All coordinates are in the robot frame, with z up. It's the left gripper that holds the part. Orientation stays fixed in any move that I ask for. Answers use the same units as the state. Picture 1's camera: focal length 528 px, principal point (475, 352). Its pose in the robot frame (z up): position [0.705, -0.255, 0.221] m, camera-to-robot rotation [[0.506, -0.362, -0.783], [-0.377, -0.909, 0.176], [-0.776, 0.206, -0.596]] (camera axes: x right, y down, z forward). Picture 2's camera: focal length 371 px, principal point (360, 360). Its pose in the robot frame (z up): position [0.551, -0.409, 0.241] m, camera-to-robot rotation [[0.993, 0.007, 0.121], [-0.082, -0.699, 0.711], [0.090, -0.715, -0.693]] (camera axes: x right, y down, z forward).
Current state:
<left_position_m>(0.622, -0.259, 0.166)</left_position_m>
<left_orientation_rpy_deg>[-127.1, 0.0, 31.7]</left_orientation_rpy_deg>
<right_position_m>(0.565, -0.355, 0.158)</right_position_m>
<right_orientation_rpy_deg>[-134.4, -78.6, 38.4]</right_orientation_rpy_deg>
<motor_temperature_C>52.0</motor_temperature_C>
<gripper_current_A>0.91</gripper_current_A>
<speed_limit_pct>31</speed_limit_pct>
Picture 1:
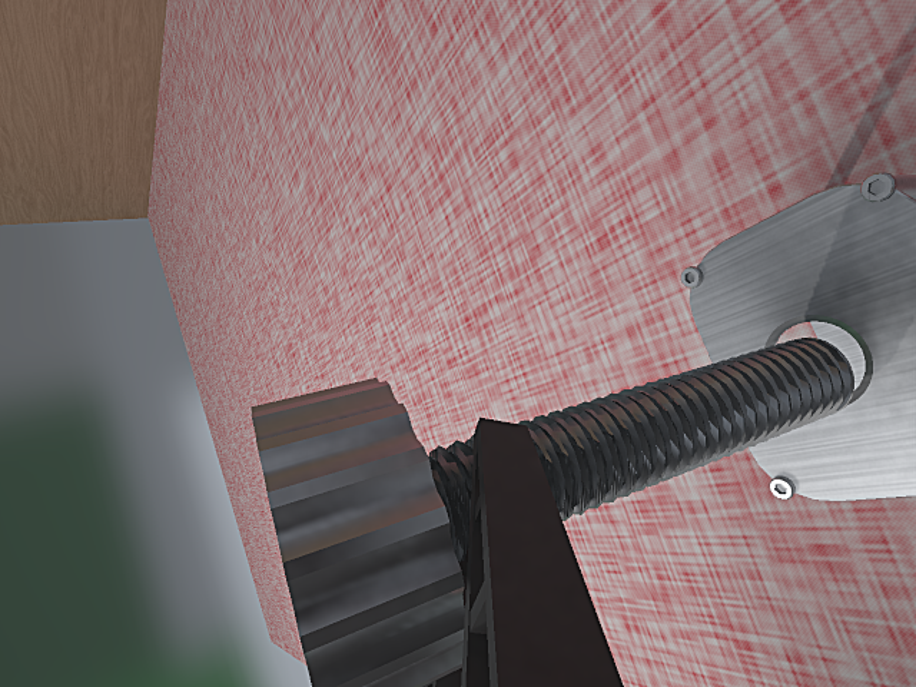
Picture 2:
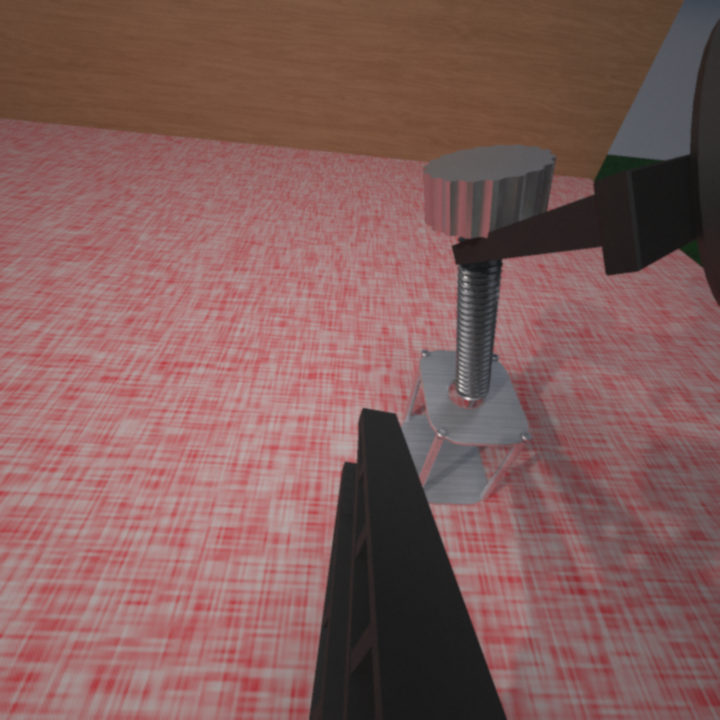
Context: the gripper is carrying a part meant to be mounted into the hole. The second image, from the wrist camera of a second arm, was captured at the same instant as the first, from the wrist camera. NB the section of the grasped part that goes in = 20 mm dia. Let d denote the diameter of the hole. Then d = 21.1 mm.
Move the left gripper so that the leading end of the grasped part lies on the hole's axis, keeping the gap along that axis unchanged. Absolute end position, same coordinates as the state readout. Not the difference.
(0.621, -0.257, 0.166)
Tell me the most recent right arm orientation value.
[-134.4, -78.6, 38.4]
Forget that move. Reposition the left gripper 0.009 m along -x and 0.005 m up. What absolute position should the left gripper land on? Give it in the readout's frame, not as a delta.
(0.613, -0.259, 0.171)
